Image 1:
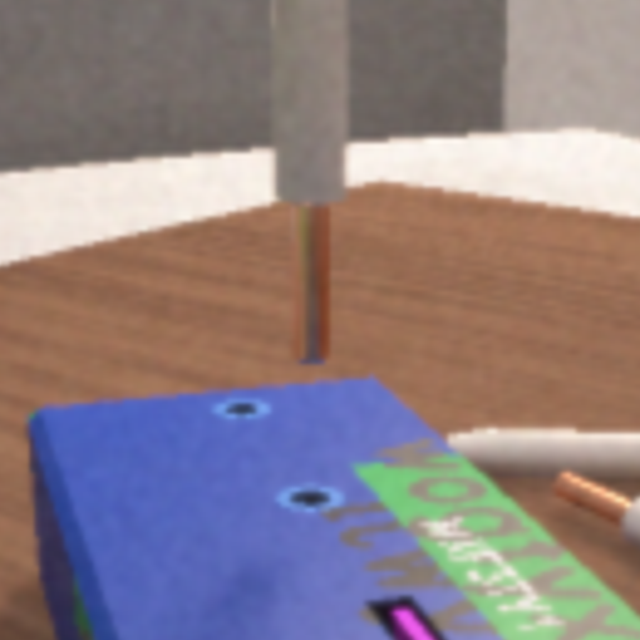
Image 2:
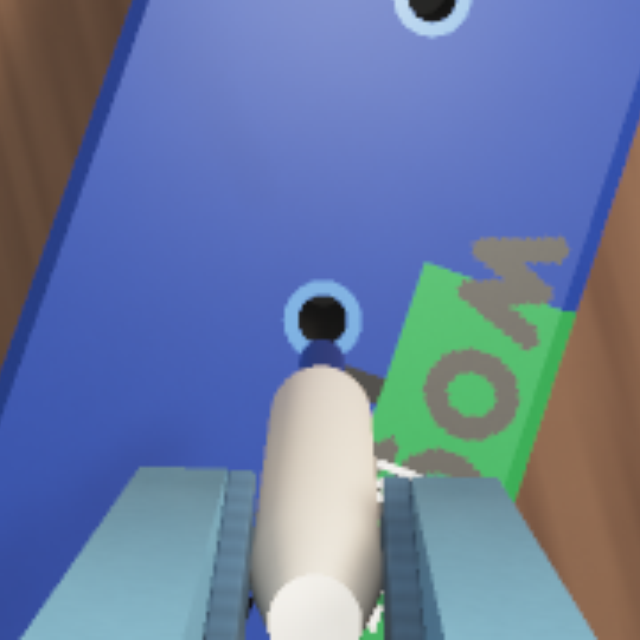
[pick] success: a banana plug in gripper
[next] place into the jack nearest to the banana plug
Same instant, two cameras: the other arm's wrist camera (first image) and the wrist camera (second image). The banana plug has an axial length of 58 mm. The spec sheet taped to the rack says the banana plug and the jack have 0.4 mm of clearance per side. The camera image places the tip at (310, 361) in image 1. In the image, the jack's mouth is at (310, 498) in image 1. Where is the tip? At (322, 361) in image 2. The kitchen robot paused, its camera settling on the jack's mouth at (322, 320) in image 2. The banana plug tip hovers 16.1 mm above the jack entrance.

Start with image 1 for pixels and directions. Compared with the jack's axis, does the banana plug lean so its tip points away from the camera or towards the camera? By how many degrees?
0.0°
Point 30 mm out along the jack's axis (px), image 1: (309, 234)
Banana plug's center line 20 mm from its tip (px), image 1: (310, 178)
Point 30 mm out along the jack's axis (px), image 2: (320, 403)
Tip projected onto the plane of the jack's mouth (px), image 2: (323, 320)
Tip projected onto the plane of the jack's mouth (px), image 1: (311, 498)
